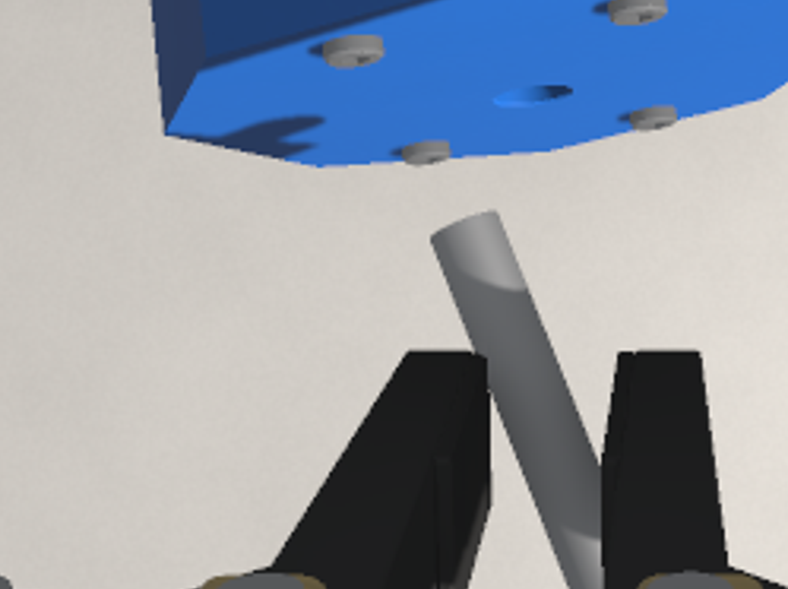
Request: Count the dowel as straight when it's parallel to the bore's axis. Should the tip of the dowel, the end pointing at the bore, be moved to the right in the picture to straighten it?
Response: Yes
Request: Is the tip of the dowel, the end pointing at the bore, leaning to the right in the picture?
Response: No
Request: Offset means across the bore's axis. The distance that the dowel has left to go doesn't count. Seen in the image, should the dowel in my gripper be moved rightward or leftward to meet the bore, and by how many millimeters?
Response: Rightward, 7 mm
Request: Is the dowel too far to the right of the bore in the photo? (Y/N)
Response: N
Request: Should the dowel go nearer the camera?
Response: No
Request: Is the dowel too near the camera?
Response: Yes
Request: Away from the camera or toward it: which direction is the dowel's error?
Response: Toward the camera.
